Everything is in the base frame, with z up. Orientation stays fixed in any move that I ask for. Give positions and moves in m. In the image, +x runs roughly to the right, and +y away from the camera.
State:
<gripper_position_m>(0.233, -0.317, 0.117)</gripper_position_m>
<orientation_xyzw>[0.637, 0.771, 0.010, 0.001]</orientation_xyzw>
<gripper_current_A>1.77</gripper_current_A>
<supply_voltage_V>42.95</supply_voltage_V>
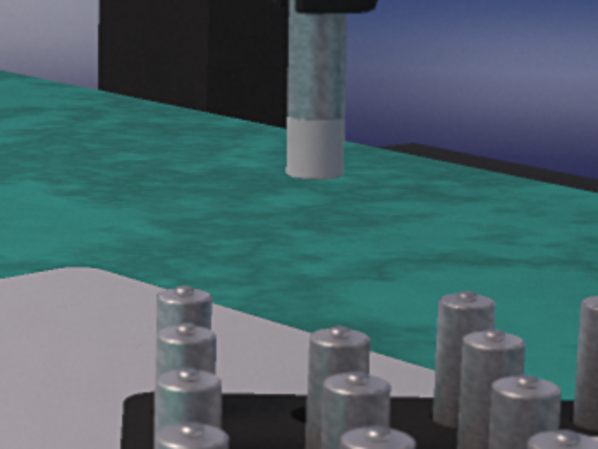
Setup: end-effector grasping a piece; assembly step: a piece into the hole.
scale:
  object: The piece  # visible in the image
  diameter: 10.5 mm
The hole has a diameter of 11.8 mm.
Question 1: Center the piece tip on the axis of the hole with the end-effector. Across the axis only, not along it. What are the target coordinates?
(0.236, -0.317, 0.117)
